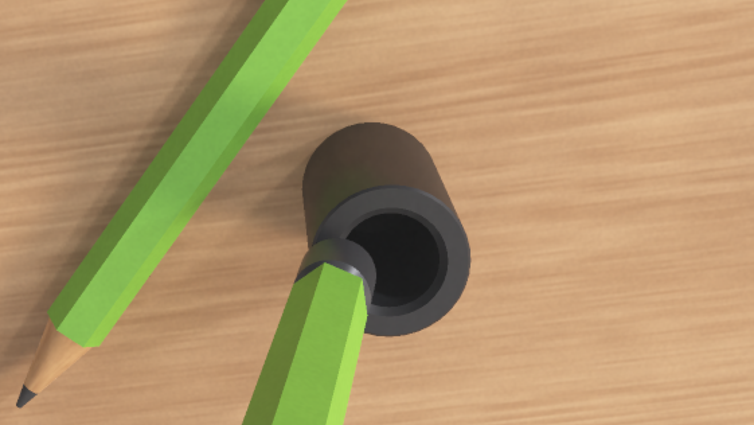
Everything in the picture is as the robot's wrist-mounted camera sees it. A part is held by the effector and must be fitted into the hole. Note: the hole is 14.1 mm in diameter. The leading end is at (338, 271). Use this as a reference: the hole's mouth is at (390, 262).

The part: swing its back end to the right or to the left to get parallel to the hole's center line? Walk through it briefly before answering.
Leading end at (338, 271)
30 mm back along its center line: (314, 353)
If it were straight, that would be at (350, 348)
The difference has a component of 36.5 px to the left
At about 8.2 px/mm, that's 36.5 / 8.2 = 4.5 mm
Its back end leans asin(4.5 / 30) = 9° that way, so its leading end points to the right
=> Right
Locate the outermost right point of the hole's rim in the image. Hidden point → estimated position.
(439, 252)
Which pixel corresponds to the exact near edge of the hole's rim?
(380, 216)
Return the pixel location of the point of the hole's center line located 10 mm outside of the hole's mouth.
(396, 285)
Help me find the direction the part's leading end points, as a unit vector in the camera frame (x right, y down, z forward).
[0.22, -0.29, 0.93]
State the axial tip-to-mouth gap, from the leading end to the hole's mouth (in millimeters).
1.7
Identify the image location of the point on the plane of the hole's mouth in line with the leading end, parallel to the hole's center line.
(337, 268)
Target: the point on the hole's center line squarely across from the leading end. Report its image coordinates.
(391, 266)
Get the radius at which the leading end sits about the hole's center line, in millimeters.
7.4
